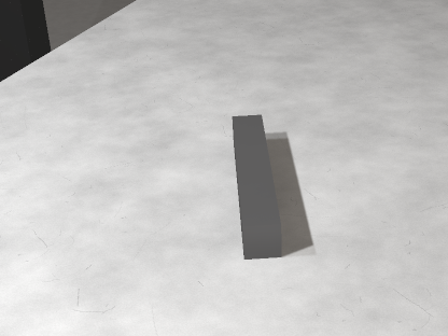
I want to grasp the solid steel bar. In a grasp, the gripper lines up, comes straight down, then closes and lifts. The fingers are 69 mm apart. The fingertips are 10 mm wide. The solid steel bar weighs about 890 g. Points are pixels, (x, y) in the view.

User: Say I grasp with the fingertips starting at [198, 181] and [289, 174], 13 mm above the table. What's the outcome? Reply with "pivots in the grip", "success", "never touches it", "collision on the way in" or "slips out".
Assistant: success
